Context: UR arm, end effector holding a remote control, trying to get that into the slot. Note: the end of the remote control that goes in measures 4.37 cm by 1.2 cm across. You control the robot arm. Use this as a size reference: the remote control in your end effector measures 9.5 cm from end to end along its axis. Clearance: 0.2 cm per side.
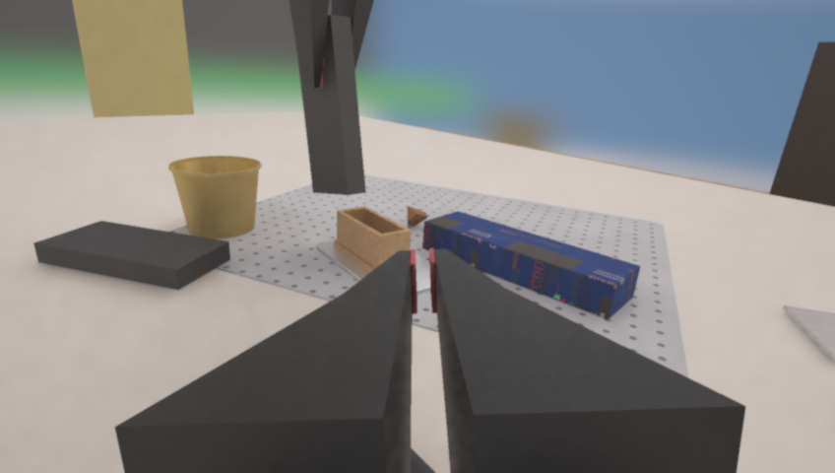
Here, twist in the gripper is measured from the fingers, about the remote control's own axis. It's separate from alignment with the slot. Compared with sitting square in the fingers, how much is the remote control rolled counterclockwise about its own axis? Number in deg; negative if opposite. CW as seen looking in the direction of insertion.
0

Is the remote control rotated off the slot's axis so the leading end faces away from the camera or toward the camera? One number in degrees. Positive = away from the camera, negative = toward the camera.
-10

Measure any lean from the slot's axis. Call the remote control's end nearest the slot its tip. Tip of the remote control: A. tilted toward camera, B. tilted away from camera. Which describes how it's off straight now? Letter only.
A

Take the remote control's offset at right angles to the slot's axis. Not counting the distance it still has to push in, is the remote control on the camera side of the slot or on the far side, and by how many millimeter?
On the far side, 4.5 mm.

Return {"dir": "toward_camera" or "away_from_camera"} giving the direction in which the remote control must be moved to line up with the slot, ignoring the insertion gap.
{"dir": "toward_camera"}

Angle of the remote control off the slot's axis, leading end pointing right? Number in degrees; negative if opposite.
6
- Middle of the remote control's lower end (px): (338, 192)
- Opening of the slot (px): (372, 219)
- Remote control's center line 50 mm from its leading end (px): (329, 107)
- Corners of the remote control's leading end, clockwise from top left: (312, 192), (329, 190), (366, 192), (348, 195)
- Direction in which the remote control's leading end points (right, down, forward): [0.07, 0.98, 0.19]

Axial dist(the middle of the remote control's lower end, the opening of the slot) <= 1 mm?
No
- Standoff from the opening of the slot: 1.52 cm
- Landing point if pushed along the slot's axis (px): (338, 216)
